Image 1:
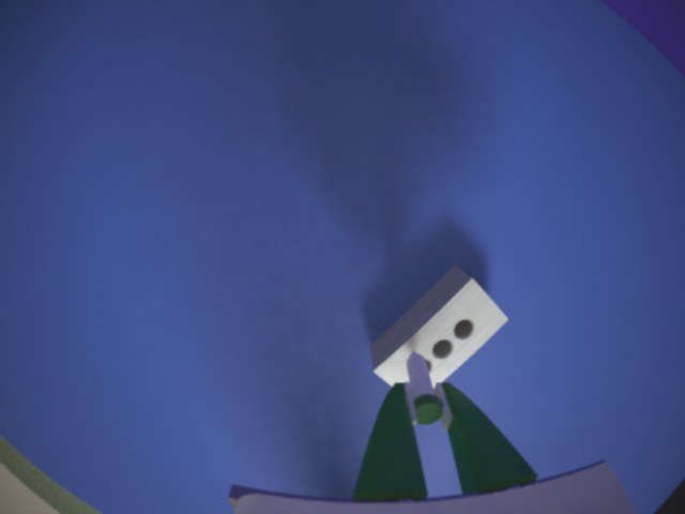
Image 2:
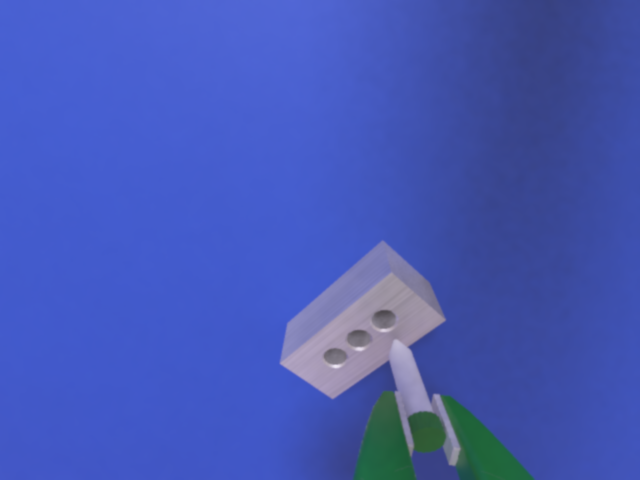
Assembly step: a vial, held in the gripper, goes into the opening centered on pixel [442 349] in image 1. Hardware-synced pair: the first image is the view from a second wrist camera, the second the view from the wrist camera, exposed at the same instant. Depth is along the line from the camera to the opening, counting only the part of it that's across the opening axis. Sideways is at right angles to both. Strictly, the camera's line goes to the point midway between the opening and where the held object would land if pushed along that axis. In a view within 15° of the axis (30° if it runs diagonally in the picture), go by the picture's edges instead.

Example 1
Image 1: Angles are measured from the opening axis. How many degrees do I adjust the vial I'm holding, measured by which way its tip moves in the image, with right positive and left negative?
-4°
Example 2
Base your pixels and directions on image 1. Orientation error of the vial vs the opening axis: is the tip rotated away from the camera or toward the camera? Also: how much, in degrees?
toward, 1°
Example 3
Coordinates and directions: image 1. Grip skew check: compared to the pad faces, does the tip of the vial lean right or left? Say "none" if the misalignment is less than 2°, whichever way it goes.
right
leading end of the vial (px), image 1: [413, 353]
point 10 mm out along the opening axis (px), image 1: [448, 358]
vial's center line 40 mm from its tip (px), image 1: [424, 401]
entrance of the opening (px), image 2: [358, 340]
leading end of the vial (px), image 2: [395, 341]
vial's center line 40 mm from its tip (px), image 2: [420, 418]
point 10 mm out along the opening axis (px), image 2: [360, 356]
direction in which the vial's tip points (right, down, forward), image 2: [-0.02, -0.41, 0.91]
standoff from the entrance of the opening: 1 mm
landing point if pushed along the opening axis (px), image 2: [395, 339]
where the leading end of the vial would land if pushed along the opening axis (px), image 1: [413, 351]
